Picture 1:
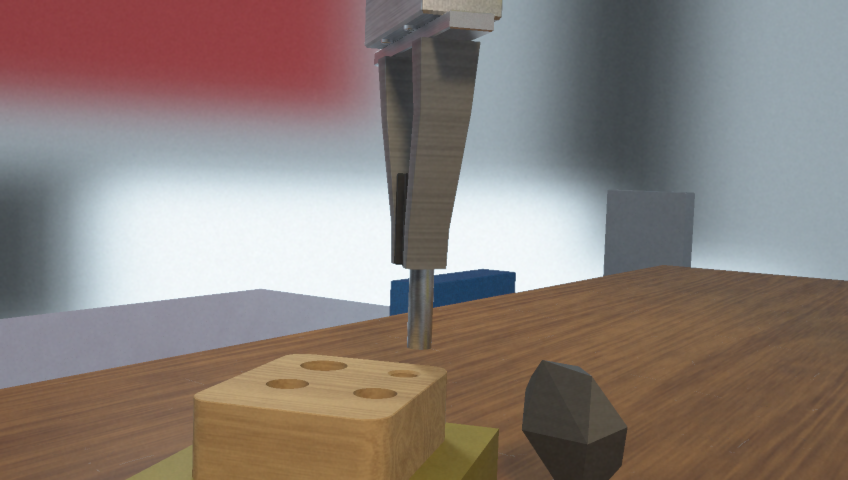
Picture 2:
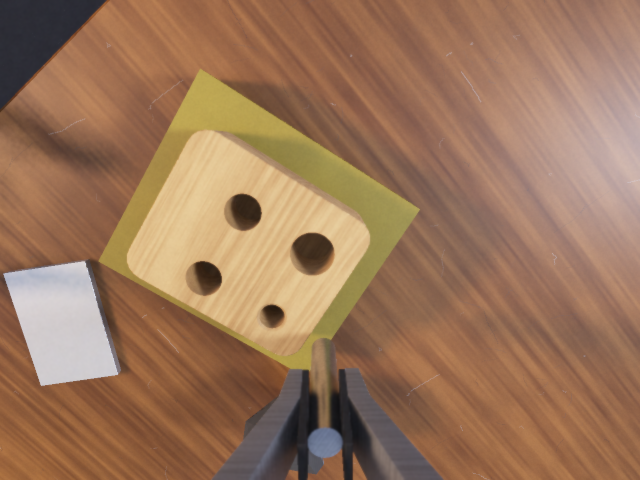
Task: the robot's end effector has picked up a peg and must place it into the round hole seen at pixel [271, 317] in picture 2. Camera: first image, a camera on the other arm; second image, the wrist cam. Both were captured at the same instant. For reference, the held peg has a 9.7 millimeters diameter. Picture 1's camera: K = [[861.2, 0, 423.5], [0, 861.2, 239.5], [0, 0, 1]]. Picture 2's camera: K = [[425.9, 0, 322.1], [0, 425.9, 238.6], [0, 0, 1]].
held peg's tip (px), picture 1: (419, 347)
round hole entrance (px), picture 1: (404, 373)
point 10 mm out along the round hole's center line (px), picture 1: (405, 346)
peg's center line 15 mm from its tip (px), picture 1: (420, 309)
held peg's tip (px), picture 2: (323, 348)
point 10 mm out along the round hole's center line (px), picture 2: (268, 327)
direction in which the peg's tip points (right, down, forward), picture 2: [-0.01, -0.23, 0.97]
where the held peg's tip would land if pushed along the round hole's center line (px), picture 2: (323, 342)
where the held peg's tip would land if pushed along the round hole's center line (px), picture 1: (418, 360)
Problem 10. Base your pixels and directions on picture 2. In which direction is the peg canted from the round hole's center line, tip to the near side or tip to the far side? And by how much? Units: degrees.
0°
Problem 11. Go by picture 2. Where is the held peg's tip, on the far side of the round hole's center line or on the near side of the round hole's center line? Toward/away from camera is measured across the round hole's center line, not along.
far side
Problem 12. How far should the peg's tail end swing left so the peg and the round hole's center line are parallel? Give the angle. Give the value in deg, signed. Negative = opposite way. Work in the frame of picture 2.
0
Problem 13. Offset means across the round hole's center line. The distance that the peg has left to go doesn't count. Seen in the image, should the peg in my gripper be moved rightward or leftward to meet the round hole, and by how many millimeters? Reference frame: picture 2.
Leftward, 22.3 mm
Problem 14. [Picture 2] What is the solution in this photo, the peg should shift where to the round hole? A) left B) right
A
